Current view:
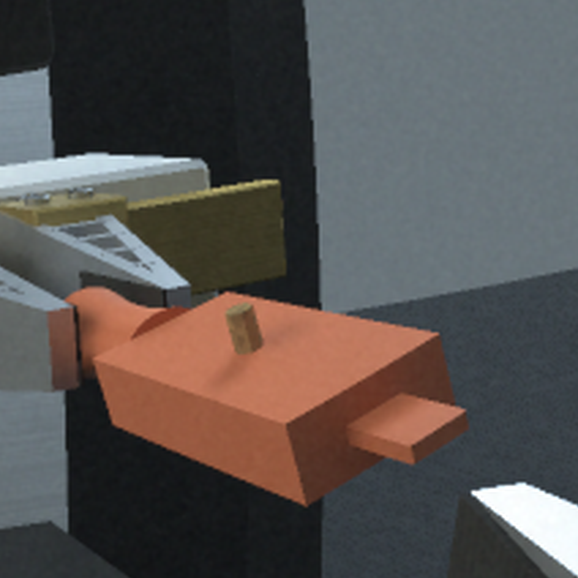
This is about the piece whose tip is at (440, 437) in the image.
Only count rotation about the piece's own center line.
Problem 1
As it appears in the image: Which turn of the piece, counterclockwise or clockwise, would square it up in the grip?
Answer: clockwise

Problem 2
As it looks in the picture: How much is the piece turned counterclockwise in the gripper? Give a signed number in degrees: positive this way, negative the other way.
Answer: 14

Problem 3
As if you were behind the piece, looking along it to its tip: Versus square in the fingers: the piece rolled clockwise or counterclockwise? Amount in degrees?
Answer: 14° clockwise

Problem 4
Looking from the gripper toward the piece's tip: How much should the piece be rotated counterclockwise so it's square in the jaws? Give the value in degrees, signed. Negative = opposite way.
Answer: 14
